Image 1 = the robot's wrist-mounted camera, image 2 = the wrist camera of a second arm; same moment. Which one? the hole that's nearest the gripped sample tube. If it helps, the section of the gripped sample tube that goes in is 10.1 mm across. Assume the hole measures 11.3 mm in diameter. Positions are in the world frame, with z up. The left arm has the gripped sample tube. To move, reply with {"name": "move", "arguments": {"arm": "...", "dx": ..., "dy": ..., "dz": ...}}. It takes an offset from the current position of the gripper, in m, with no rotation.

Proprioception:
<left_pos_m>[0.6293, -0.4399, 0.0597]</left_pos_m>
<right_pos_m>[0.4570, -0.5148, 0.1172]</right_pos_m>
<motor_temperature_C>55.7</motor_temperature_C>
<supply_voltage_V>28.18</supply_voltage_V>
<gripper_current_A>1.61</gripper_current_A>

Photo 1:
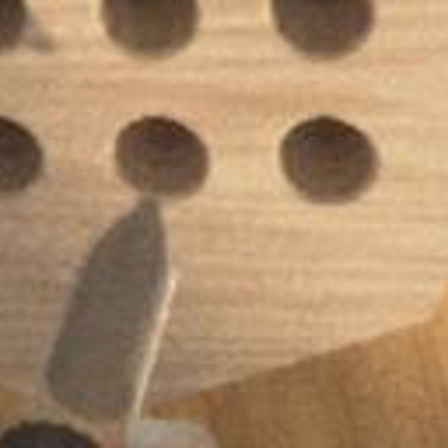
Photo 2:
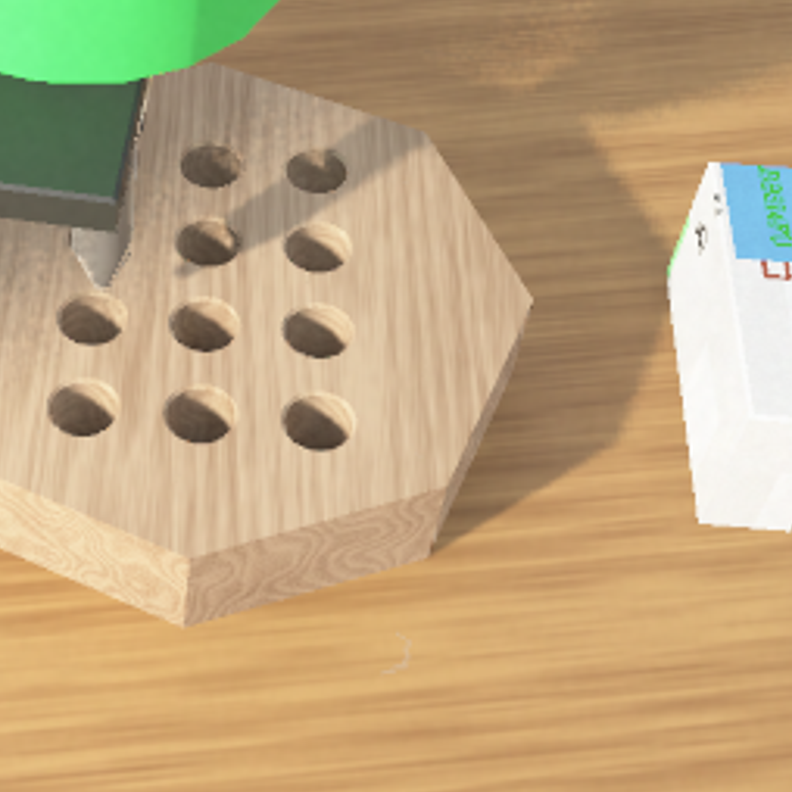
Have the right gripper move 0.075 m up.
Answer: {"name": "move", "arguments": {"arm": "right", "dx": 0.0000, "dy": 0.0000, "dz": 0.0750}}

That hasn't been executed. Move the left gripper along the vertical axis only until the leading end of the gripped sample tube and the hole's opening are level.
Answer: {"name": "move", "arguments": {"arm": "left", "dx": 0.0000, "dy": 0.0000, "dz": -0.0088}}
